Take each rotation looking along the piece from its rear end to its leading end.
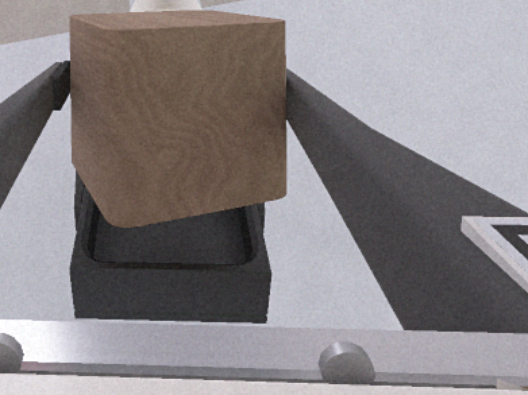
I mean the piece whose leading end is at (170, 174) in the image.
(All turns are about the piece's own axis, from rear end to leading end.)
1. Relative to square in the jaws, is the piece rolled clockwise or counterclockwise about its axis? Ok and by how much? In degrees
counterclockwise, 23 degrees
